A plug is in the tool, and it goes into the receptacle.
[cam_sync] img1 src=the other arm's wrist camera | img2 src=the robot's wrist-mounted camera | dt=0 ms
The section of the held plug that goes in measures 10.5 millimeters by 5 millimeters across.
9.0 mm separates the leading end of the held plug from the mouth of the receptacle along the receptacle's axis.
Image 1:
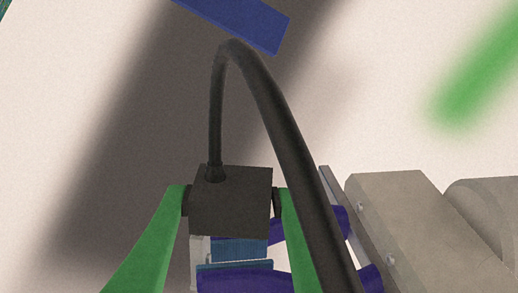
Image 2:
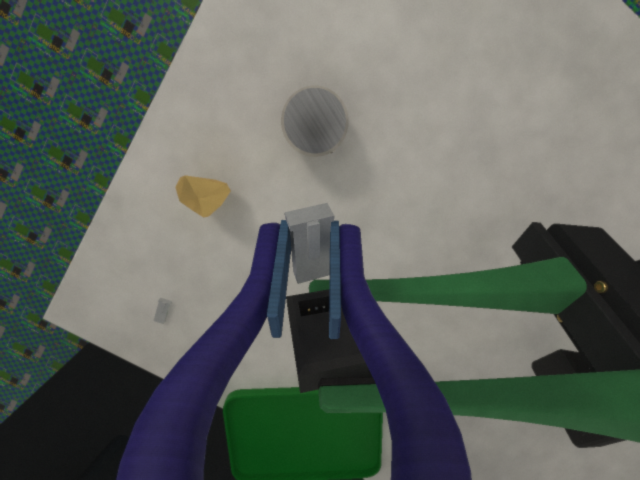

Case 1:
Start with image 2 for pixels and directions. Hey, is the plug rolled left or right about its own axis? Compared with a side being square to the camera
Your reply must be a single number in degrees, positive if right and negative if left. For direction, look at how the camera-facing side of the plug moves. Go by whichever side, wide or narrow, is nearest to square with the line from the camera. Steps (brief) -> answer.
Across its tip, its midline runs from [295, 278] to [326, 269]
Square to the camera, that would run from [294, 274] to [327, 273]
So it's rolled about 16° right
Answer: 16
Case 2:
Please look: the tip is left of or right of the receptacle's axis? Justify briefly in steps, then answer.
Tip at [311, 274], receptacle at [316, 305]
Gap along the axis ≈ 9.0 mm
Pushed straight in, it lands at [311, 290]
Its miss has a component of 4.2 px left
Scale that way ≈ 3.02 px/mm
Offset = 4.2 / 3.02 = 1.4 mm
Answer: left
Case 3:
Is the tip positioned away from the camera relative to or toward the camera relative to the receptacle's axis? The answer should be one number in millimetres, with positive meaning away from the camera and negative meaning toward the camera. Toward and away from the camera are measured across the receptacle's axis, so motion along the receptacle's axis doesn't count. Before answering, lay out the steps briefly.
Image 2: tip at [311, 274], receptacle at [316, 305]
Image 1: tip at [199, 230], receptacle at [215, 213]
Let g be the gap along the axis, d the offset away from image 2's camera, and s the offset to the right in image 2
s ≈ -1.4 mm
In image 2 it looks 9.9 mm out along the axis: 0.53 g + 0.85 d + 0.01 s = 9.9
In image 1 it looks 6.4 mm out along the axis: 0.8 g + 0.01 d + 0.6 s = 6.4
Solving: g = 9.0 mm, d = 6.1 mm
Answer: 6.1
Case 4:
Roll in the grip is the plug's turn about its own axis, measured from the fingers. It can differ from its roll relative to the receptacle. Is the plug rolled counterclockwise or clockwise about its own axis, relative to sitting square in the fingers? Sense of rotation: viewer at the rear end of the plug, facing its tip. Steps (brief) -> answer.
Across its tip, its midline runs from [295, 278] to [326, 269]
Square in the fingers, that would run from [294, 273] to [327, 274]
So it's rolled about 20° counterclockwise
Answer: counterclockwise
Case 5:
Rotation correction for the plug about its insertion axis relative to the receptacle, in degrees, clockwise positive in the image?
+8
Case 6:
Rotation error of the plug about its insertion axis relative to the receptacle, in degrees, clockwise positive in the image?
-8
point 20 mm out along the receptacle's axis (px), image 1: [216, 254]
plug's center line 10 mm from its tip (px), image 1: [200, 250]
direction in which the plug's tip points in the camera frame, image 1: [0.03, -0.88, -0.48]
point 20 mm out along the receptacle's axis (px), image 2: [315, 267]
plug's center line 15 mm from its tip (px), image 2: [310, 242]
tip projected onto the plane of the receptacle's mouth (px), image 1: [199, 211]
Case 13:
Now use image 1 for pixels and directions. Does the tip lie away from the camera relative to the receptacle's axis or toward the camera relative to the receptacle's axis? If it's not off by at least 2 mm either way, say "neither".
neither
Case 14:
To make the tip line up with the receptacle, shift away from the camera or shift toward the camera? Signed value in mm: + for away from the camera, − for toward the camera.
-1.5
